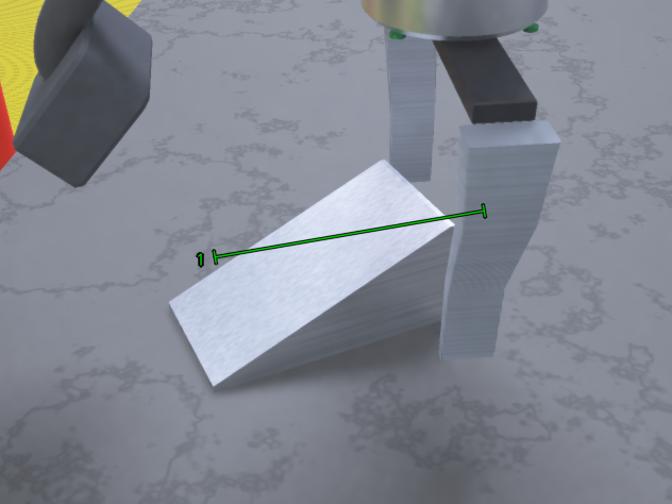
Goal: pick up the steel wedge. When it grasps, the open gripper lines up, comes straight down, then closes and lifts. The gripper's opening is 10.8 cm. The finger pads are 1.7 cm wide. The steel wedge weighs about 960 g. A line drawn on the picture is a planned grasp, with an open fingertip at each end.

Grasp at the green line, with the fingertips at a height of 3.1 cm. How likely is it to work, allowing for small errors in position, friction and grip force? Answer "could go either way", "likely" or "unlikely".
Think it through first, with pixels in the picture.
Open fingertips: (215, 257) and (484, 210)
Way in: clear.
The fingers overlap it by 1.3 cm from their tips.
They meet a corner or a slope.
That's too steep for friction to hold.
Answer: unlikely
